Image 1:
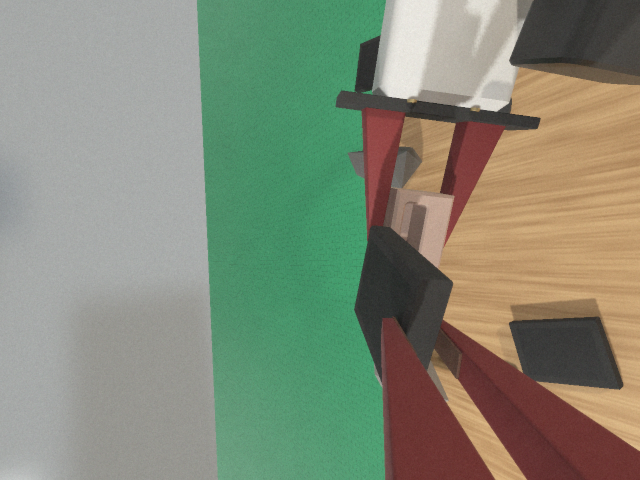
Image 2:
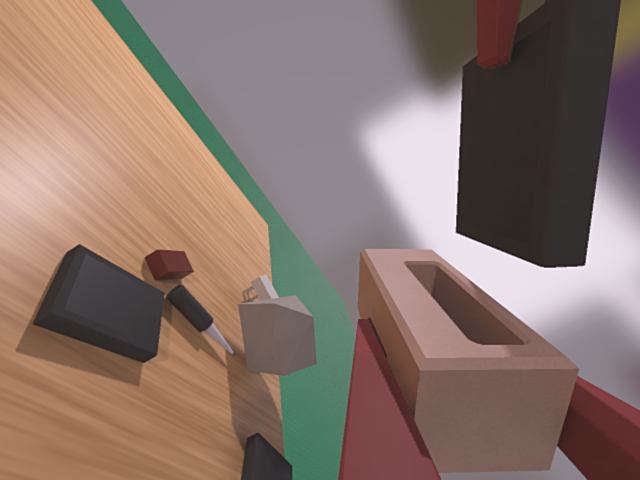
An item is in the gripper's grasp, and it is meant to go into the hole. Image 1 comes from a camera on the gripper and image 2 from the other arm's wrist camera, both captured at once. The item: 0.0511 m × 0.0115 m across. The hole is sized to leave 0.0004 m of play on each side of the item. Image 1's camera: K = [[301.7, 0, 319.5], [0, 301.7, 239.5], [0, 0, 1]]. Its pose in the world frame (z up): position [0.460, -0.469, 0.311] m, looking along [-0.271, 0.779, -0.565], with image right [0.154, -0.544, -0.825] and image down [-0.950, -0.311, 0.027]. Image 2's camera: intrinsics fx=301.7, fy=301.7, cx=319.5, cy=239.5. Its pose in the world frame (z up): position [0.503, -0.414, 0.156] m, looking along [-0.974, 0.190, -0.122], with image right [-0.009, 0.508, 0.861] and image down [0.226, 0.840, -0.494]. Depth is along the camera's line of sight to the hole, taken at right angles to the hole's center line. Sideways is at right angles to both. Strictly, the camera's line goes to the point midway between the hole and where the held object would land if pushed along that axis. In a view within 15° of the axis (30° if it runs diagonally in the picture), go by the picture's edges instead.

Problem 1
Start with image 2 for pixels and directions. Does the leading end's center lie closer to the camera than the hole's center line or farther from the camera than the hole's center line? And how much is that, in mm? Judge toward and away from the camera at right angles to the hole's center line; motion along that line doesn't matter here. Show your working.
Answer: Image 2: leading end at [504, 245], hole at [450, 291]
Image 1: leading end at [372, 271], hole at [408, 249]
Let g be the gap along the axis, d the offset away from image 2's camera, and s the offset to the right in image 2
s ≈ 13.0 mm
In image 2 it looks 18.2 mm out along the axis: 0.92 g + 0.39 d - 0.03 s = 18.2
In image 1 it looks 21.4 mm across the axis (down is positive): 1.0 d = 21.4
Solving: g = 11.1 mm, d = 21.4 mm
=> farther, 21.4 mm
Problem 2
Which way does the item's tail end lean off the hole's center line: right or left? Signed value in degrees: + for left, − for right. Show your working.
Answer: Leading end at [504, 245]
50 mm back along its center line: [517, 83]
If it were straight, that would be at [535, 80]
The difference has a component of 17.7 px left
At about 4.05 px/mm, that's 17.7 / 4.05 = 4.4 mm
Its tail end leans asin(4.4 / 50) = 5° that way, so its leading end points right
=> 5
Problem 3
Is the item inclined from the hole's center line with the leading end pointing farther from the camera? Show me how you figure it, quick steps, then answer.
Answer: If it were straight, the item would be seen about 76° from end-on
It's seen about 78° from end-on
Its tail end leans 78 - 76 = 2° farther from the camera, so its leading end points closer to the camera
=> no
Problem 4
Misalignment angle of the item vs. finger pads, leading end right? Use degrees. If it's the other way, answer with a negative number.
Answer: 4
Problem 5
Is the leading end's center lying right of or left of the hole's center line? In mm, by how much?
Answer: right, 13.0 mm
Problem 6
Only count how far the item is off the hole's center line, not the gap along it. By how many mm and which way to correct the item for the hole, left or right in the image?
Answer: 13.0 mm left
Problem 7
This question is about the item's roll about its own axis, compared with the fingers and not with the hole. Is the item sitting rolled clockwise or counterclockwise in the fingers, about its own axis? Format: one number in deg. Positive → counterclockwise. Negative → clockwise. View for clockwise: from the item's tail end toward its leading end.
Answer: -6
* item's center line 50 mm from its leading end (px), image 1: [405, 324]
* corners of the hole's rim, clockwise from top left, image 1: [406, 203], [428, 205], [411, 292], [390, 290]
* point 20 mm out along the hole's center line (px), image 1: [422, 259]
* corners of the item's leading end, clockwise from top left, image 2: [453, 232], [481, 231], [589, 266], [543, 268]
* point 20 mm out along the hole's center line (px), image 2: [459, 227]
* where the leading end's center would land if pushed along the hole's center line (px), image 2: [499, 276]
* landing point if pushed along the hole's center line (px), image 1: [367, 264]
